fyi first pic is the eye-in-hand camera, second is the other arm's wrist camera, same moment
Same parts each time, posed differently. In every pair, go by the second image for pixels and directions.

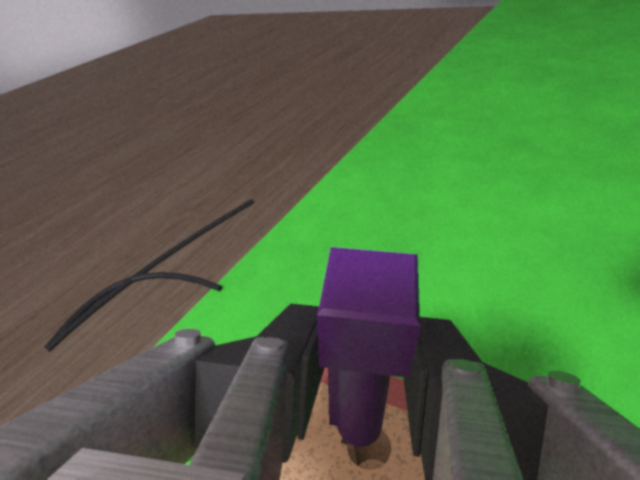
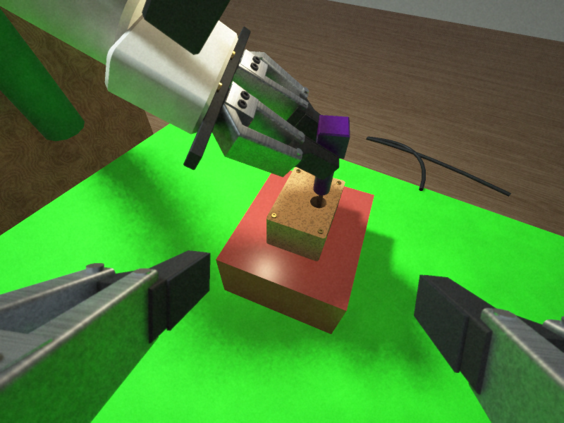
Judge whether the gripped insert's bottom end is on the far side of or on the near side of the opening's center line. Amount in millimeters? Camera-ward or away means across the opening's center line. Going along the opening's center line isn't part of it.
far side, 2.4 mm
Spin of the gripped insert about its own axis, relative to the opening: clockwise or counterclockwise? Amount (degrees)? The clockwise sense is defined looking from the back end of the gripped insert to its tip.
counterclockwise, 15 degrees
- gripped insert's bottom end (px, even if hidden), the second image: [321, 189]
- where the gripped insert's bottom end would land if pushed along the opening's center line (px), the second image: [318, 200]
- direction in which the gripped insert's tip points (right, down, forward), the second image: [0.01, 0.54, 0.84]

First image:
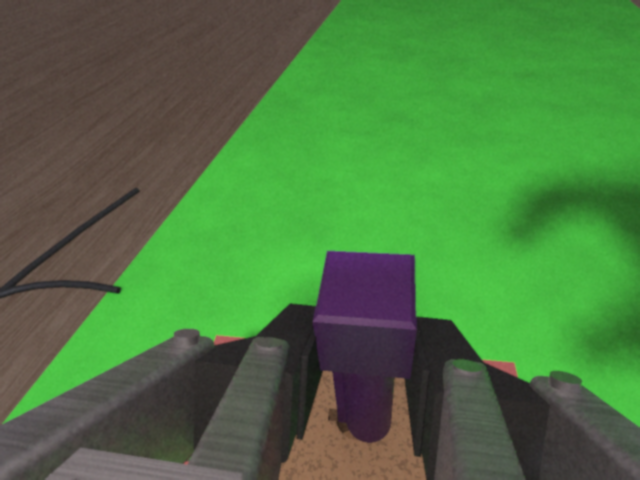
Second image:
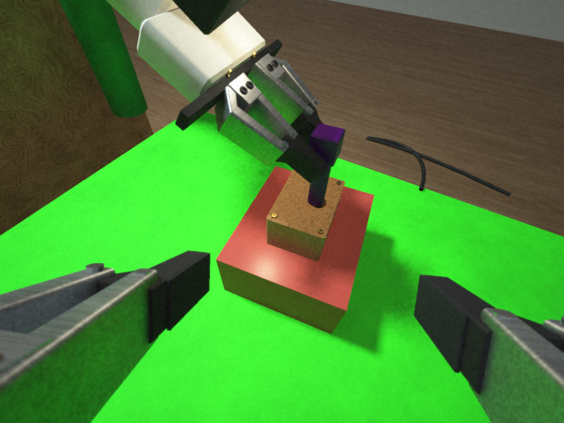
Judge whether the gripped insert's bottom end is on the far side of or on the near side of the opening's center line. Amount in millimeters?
near side, 3.1 mm
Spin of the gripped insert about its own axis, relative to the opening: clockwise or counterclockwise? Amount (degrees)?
clockwise, 2 degrees
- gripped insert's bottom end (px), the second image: [315, 201]
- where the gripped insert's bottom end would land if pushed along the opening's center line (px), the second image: [314, 203]
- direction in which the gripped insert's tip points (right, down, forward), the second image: [-0.04, 0.68, 0.73]
